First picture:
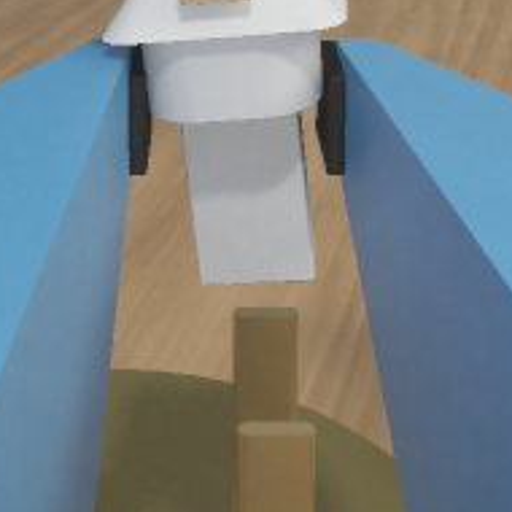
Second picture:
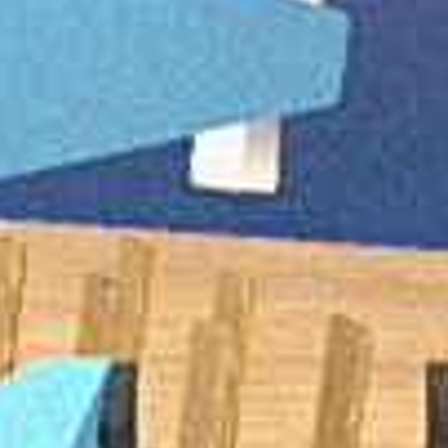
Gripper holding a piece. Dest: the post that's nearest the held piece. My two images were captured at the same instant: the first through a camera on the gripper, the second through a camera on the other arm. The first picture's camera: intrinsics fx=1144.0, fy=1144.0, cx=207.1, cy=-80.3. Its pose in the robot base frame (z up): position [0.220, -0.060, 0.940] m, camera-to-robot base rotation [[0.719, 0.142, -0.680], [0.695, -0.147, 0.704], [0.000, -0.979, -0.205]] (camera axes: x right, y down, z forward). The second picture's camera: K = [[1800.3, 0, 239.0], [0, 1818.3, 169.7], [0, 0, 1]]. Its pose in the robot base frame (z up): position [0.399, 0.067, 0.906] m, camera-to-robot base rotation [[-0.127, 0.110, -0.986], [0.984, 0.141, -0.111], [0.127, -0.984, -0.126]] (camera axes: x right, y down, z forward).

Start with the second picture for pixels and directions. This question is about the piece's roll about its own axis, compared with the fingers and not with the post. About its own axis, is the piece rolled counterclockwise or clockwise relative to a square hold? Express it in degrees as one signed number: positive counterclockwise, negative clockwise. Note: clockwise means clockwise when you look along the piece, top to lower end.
-6
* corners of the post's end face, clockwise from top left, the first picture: [238, 422], [314, 422], [316, 435], [238, 435]
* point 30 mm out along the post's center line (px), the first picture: [279, 204]
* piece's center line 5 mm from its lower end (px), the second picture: [235, 154]
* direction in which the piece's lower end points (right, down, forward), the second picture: [-0.06, 1.00, 0.04]
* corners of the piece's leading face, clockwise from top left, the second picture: [191, 184], [228, 185], [276, 191], [238, 190]
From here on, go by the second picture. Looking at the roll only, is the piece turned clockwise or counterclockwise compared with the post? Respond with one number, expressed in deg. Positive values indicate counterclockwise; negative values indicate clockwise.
-6
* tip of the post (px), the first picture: [276, 428]
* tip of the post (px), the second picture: [214, 326]
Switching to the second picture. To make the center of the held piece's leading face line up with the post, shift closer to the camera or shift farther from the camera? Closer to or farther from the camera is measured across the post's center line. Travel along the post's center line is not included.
closer
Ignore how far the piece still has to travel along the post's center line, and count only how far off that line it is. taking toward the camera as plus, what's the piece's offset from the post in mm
-3.0 mm
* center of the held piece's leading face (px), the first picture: [258, 270]
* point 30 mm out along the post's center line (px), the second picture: [240, 125]
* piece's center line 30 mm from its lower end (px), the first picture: [232, 36]
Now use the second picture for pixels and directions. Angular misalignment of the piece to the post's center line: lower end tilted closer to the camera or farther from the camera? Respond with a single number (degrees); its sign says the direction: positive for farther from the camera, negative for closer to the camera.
-5
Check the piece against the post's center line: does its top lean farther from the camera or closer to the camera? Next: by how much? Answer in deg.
farther, 5°
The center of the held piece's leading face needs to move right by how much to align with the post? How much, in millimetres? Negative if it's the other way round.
-0.1
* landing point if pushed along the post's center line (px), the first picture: [257, 418]
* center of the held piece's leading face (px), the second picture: [233, 187]
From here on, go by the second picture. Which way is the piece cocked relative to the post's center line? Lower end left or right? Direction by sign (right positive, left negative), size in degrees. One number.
+4
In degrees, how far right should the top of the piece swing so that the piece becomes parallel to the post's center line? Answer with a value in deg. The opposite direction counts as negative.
+4
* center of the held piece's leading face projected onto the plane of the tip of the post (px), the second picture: [216, 322]
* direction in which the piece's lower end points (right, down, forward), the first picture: [0.11, 0.97, 0.20]
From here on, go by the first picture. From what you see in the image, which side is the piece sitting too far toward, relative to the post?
The left
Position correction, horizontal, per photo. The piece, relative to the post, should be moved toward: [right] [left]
Right
